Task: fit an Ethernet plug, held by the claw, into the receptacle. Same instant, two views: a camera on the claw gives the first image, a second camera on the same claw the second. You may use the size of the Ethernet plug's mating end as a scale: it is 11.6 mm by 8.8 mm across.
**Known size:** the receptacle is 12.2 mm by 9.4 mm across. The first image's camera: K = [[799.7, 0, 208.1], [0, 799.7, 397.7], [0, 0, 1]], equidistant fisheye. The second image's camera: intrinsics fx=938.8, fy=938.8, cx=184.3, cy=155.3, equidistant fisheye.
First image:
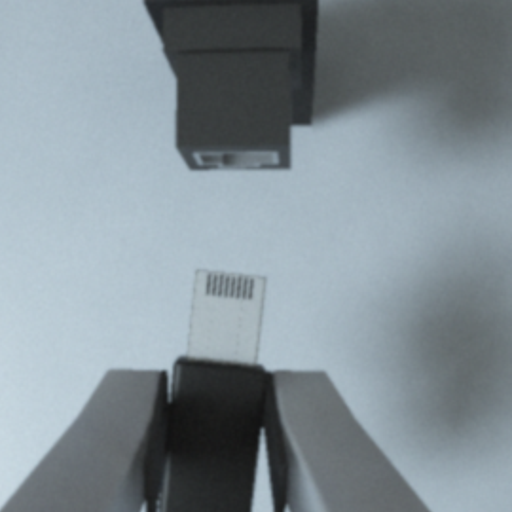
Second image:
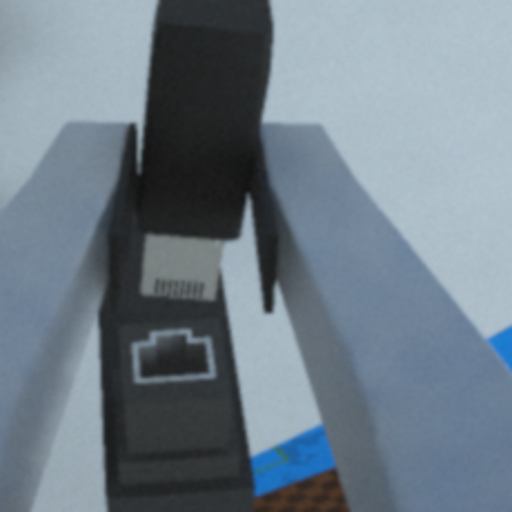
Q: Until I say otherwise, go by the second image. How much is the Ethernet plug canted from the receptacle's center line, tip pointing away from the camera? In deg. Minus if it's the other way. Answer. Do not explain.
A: -3

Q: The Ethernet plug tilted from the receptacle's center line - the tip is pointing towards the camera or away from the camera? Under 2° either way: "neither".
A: towards

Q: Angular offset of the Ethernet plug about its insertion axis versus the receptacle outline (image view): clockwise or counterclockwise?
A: clockwise

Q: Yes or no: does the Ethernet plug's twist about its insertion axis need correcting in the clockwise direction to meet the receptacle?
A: No

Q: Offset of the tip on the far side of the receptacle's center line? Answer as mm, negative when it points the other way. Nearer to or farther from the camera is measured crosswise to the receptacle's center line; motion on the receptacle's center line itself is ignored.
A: 0

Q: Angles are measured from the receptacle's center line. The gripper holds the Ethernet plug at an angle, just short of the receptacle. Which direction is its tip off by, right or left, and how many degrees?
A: Left, 6 degrees

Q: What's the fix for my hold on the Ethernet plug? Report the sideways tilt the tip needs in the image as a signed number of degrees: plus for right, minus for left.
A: 6°

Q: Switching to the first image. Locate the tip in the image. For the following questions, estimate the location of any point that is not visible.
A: (231, 273)

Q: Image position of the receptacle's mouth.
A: (236, 158)

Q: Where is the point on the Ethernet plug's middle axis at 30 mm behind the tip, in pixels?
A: (211, 449)

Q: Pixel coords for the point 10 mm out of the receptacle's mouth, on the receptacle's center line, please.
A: (236, 216)

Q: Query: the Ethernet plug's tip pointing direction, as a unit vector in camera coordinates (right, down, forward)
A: [0.11, -0.99, -0.13]

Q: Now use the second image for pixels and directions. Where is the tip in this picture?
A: (177, 283)

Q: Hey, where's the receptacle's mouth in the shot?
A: (173, 360)

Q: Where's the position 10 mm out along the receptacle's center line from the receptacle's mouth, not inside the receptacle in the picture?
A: (172, 324)

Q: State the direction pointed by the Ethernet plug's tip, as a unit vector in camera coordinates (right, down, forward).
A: [-0.10, 0.80, 0.59]

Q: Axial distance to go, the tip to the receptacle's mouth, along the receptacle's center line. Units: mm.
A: 20 mm

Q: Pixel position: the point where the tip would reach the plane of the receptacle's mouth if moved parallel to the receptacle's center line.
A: (178, 358)

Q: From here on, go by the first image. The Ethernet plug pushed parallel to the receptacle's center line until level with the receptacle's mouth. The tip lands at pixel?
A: (231, 159)
